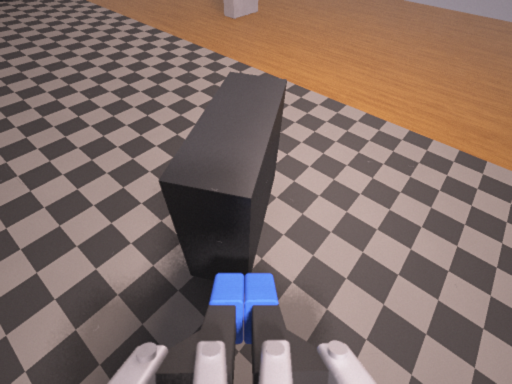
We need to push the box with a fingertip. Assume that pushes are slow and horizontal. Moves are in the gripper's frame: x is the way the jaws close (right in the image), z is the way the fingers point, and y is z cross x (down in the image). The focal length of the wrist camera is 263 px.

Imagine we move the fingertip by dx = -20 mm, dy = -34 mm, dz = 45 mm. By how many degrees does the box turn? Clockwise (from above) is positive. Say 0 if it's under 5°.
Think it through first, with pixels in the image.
The push goes from (244, 292) to (207, 186).
In the image, it goes mostly up.
The center of mass is at (238, 178). Projected to the push's height, it's at (238, 157).
The push's line passes left of the center of mass.
Pushing up, left of the center of mass, turns it clockwise.
Answer: 9

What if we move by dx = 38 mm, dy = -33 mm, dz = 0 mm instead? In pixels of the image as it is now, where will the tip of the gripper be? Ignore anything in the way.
(346, 212)

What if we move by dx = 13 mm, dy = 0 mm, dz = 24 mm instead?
(272, 263)

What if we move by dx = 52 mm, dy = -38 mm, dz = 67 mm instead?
(328, 175)

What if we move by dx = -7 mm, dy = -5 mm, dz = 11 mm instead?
(229, 267)
